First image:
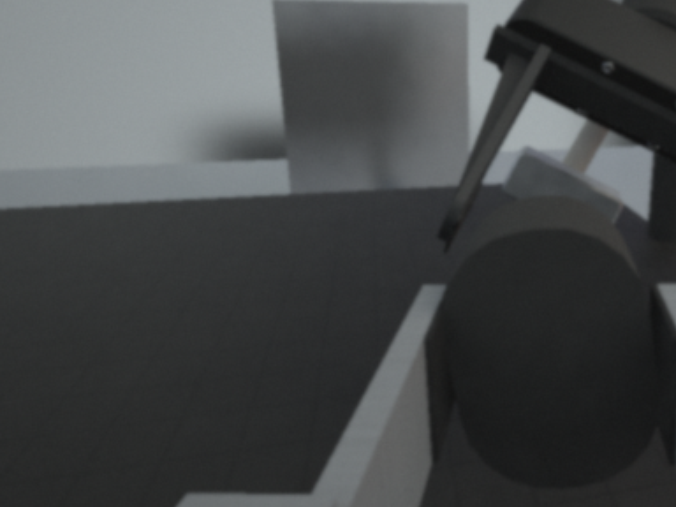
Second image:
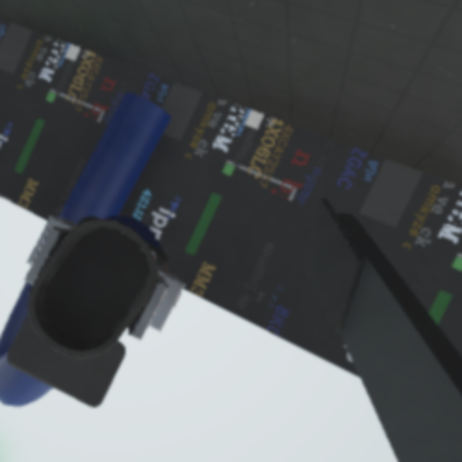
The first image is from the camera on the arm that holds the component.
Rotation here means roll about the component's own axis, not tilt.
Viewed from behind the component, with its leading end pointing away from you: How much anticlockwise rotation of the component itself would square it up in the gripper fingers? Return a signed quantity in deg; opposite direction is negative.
-8

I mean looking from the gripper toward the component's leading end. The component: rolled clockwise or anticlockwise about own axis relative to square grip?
Anticlockwise

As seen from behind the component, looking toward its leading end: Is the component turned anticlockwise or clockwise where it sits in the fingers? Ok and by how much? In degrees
8° anticlockwise

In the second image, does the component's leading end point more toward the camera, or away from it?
Toward
